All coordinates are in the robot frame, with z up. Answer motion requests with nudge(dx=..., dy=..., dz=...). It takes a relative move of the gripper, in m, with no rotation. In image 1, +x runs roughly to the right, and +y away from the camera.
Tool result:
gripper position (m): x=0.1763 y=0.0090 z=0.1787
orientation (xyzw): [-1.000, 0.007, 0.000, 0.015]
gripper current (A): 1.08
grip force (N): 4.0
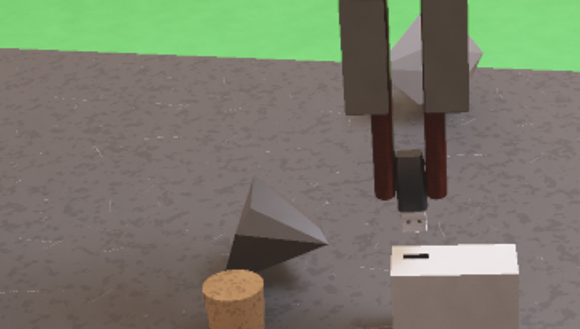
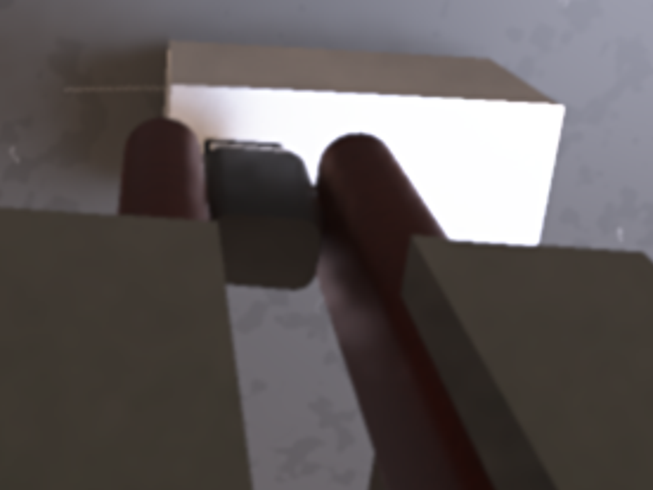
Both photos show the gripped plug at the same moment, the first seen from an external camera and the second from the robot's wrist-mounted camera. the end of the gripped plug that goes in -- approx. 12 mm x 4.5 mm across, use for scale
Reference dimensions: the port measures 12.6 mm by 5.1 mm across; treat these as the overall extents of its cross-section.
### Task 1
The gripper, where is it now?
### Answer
x=0.1763 y=0.0090 z=0.1787
